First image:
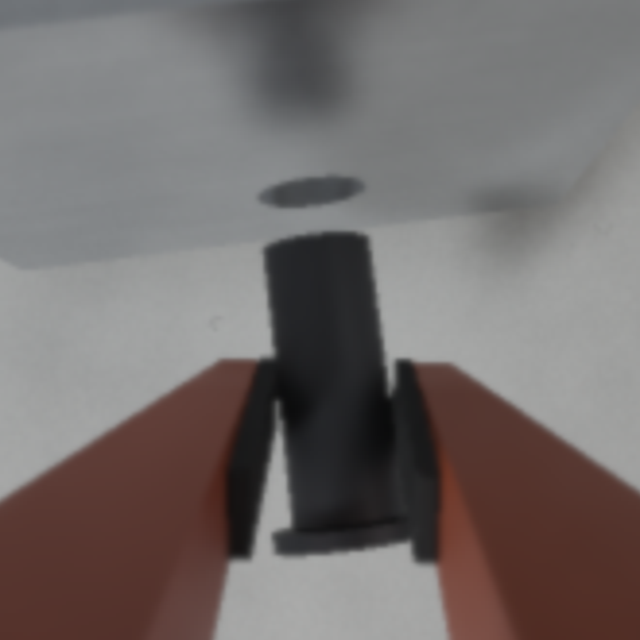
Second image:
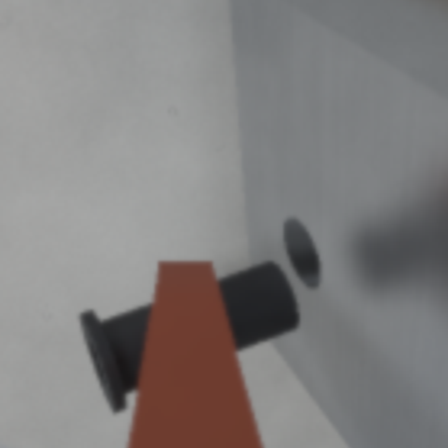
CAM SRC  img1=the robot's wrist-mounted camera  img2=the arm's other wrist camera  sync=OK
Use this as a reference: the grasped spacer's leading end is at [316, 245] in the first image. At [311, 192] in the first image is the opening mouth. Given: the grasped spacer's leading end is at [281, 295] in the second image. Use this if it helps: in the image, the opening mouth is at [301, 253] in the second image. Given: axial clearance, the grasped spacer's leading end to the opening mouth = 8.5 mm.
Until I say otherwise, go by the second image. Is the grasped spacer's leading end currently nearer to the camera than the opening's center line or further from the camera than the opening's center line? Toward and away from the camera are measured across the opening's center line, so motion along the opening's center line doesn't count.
nearer
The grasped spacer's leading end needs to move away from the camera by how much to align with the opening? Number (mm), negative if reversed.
6
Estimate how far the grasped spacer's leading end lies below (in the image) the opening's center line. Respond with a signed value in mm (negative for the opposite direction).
6
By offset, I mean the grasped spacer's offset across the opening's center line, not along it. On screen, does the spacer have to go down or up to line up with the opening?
Up
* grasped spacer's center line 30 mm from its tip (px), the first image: [349, 518]
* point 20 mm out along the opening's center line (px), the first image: [331, 352]
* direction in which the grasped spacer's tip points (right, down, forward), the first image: [-0.12, -0.97, 0.23]
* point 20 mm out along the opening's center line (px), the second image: [198, 289]
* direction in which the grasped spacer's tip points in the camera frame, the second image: [0.92, -0.31, 0.24]
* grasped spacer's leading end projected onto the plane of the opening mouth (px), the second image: [325, 279]
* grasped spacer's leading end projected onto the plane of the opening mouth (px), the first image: [307, 174]
